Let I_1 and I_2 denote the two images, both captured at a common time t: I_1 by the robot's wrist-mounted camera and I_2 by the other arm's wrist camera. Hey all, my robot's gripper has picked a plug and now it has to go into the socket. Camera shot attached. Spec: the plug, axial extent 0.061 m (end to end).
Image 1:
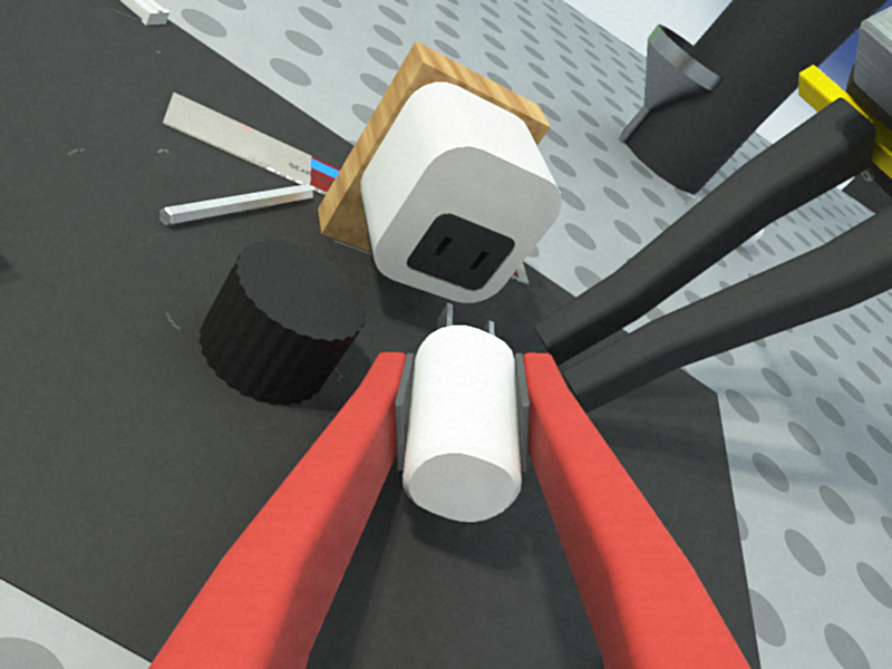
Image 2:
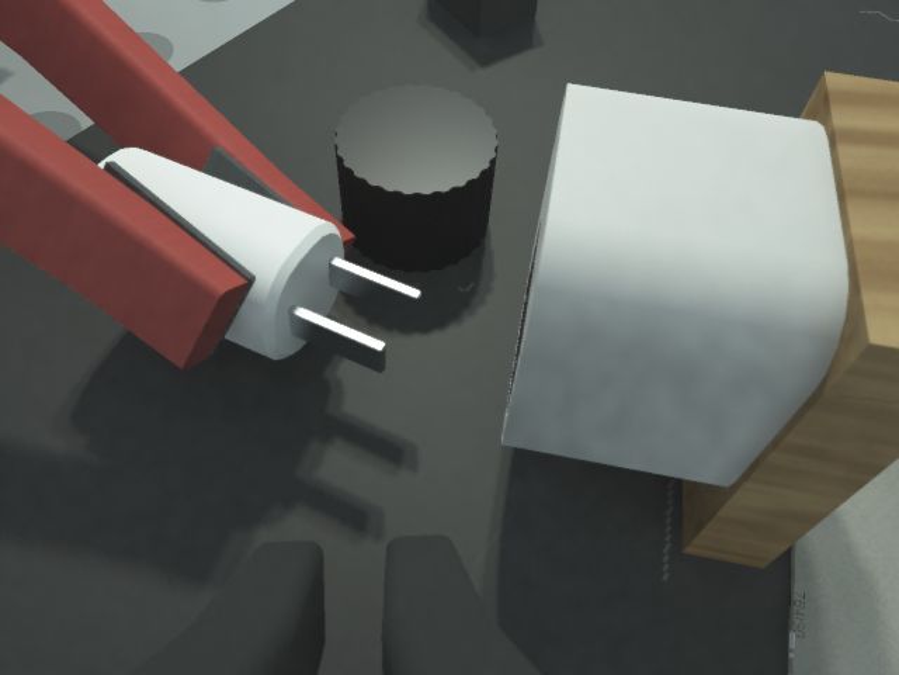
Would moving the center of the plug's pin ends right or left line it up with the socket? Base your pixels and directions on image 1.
Right

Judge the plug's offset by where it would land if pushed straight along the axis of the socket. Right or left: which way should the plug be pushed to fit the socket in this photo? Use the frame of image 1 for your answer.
It should be pushed to the right.

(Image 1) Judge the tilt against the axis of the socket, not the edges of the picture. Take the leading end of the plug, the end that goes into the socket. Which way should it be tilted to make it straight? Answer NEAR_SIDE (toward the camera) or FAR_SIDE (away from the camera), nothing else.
NEAR_SIDE

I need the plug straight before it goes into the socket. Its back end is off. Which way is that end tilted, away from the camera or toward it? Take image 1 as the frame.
Toward the camera.

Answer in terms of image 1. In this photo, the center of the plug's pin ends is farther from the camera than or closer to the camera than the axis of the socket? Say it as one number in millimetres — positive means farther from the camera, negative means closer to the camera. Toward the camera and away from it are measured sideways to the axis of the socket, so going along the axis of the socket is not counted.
6.6

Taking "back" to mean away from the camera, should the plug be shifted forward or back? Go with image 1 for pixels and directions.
forward

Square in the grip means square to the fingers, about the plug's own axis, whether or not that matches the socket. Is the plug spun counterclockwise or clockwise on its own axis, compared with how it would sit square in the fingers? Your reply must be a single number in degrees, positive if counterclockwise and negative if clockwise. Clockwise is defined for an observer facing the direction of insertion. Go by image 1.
-28.1

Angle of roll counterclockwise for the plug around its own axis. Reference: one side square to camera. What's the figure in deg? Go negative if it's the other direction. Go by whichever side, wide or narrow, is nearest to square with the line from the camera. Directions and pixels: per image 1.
-26.6

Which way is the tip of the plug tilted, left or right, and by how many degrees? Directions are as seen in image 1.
Right, 10.5 degrees

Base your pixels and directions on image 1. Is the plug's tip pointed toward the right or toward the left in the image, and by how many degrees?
Toward the right, 10.5°

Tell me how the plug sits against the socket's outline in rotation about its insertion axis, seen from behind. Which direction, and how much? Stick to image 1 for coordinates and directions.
Counterclockwise, 4.6 degrees

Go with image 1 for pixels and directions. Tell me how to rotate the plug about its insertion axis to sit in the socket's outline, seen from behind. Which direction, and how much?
Clockwise, 4.6 degrees
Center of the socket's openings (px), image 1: (461, 254)
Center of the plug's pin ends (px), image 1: (465, 319)
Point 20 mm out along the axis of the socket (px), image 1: (476, 300)
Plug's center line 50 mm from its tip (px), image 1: (462, 452)
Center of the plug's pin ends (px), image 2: (402, 332)
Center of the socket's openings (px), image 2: (523, 317)
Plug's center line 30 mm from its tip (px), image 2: (251, 269)
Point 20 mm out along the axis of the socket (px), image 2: (399, 295)
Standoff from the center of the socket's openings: 19.2 mm
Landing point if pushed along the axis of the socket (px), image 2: (516, 353)
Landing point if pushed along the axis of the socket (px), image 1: (452, 275)
